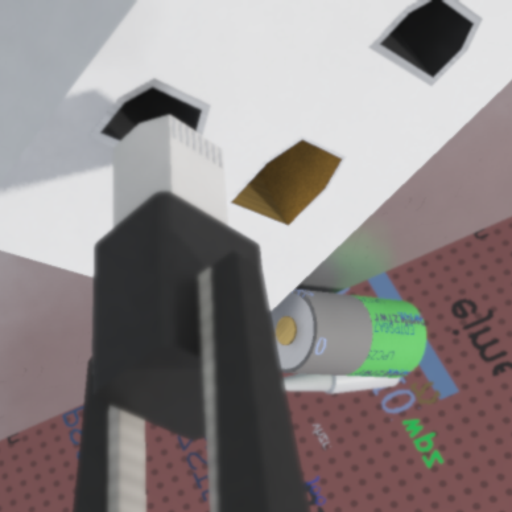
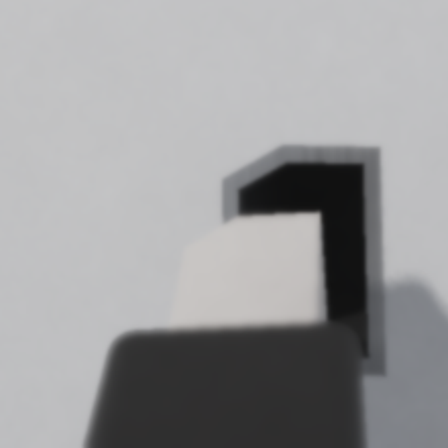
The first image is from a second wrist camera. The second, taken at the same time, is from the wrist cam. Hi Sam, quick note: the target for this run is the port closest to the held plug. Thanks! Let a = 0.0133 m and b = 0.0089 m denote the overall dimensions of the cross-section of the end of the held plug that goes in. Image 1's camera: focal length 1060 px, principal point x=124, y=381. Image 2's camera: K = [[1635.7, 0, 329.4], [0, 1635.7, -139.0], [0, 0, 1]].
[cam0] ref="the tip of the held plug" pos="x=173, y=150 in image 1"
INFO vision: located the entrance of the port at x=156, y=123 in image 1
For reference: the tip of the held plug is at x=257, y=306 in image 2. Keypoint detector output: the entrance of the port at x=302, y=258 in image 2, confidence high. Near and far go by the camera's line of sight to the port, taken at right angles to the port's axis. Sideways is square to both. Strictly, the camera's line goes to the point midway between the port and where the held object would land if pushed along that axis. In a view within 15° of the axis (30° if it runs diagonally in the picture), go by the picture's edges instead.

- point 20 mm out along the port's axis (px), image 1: x=209, y=226
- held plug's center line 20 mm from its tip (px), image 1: x=178, y=268
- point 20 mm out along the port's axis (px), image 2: x=216, y=346
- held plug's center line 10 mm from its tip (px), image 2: x=249, y=392
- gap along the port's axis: 7 mm
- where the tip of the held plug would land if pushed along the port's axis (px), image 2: x=287, y=276
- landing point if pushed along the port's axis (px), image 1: x=154, y=114

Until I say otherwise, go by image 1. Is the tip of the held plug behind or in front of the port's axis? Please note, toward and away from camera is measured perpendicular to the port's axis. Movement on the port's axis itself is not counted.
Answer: in front

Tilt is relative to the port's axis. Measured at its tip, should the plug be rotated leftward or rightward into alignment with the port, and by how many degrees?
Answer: Leftward, 18°

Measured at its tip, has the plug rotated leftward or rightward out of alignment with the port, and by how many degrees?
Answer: Rightward, 18°

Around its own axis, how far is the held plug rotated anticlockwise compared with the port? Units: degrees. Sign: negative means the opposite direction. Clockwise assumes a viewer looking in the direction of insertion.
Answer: 0

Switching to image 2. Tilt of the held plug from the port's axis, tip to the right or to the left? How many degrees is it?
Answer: 13° left

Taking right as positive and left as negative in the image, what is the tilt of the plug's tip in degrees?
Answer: -13°
